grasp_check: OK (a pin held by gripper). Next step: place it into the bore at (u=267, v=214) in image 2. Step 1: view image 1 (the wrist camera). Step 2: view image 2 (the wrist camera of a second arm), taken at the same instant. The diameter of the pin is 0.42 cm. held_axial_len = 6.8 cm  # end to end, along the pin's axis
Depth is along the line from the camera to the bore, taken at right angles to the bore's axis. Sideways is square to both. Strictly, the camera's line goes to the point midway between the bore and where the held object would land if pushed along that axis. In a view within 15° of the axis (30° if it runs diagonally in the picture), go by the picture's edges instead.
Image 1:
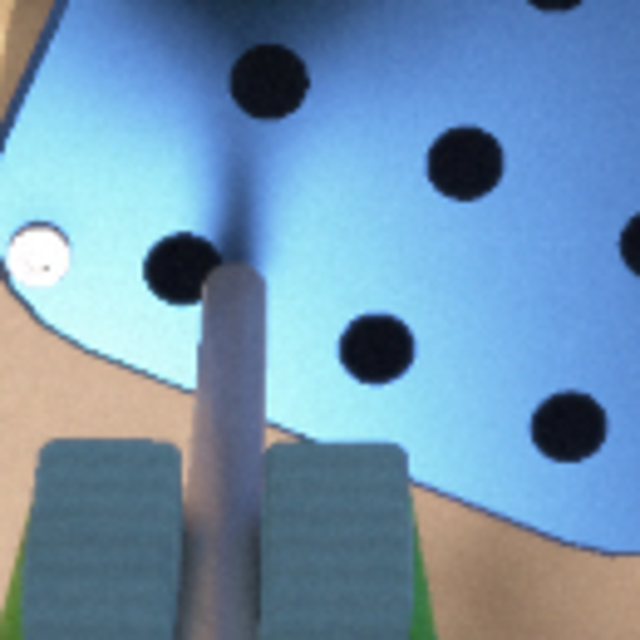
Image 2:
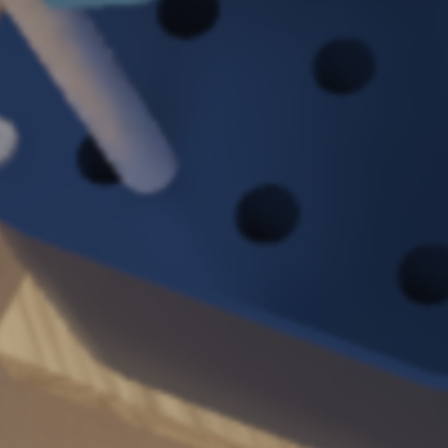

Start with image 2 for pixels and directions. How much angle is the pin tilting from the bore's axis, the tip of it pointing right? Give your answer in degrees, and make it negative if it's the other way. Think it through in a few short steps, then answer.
Tip at (150, 169)
20 mm back along its center line: (69, 44)
If it were straight, that would be at (81, 43)
The difference has a component of 11.7 px left
At about 14.91 px/mm, that's 11.7 / 14.91 = 0.8 mm
Its rear end leans asin(0.8 / 20) = 2° that way, so its tip points right
Answer: 2
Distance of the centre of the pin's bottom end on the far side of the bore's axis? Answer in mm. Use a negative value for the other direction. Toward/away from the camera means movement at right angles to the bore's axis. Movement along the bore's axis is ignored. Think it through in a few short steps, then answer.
Image 2: tip at (150, 169), bore at (267, 214)
Image 1: tip at (235, 291), bore at (376, 348)
Let g be the gap along the axis, d the offset away from image 2's camera, and s the offset to the right in image 2
s ≈ -6.2 mm
In image 2 it looks 6.7 mm out along the axis: 0.45 g + 0.89 d + 0.03 s = 6.7
In image 1 it looks -4.9 mm out along the axis: 0.4 g - 0.88 d - 0.27 s = -4.9
Solving: g = 0.3 mm, d = 7.6 mm
Answer: 7.6
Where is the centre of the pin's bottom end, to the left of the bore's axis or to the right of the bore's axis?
left
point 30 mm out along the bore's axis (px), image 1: (414, 572)
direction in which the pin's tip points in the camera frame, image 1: [0.02, -0.20, 0.98]
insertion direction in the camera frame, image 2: [0.02, 0.39, 0.92]
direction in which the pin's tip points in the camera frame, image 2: [0.07, 0.39, 0.92]
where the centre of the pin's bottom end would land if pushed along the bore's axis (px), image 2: (151, 170)
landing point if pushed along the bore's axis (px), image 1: (235, 289)
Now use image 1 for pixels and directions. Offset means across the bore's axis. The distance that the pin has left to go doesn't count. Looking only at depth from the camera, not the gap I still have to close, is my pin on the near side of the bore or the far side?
It's on the near side.
